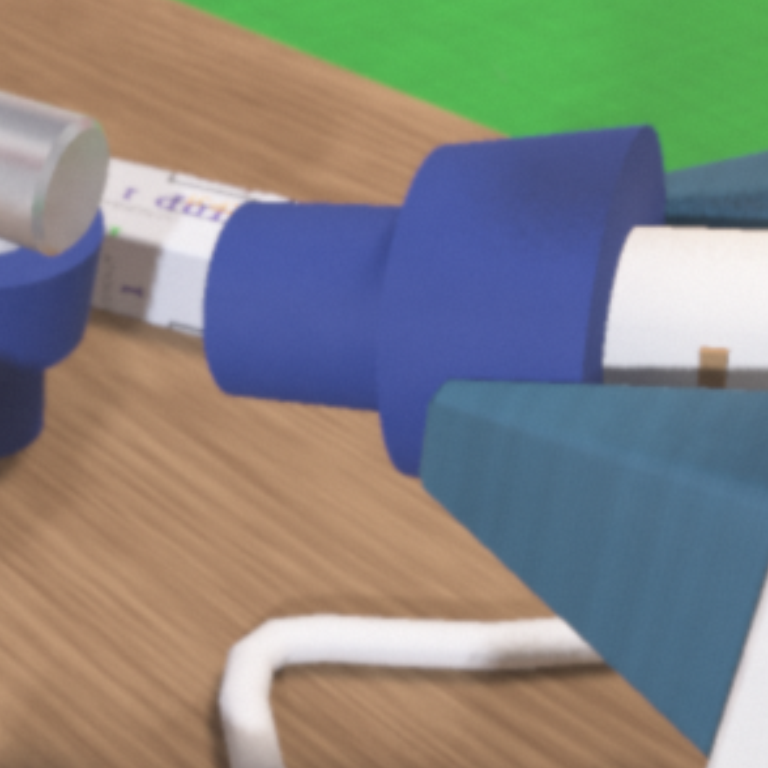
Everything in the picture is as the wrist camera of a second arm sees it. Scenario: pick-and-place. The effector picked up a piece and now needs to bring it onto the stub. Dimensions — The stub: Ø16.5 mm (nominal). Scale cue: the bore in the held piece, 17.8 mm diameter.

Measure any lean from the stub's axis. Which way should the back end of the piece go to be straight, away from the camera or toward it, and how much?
Away from the camera, 3 degrees.
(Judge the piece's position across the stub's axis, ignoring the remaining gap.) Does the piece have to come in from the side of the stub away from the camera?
Yes
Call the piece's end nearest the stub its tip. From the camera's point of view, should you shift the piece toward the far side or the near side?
The near side
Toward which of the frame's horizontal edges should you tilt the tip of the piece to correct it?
Toward the top edge
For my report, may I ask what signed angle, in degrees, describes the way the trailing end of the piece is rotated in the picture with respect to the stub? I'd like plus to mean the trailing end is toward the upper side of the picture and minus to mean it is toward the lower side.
+13°
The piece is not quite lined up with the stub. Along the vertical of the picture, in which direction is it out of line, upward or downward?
Downward
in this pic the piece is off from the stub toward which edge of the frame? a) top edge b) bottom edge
b
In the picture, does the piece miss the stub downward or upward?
It misses downward in the picture.
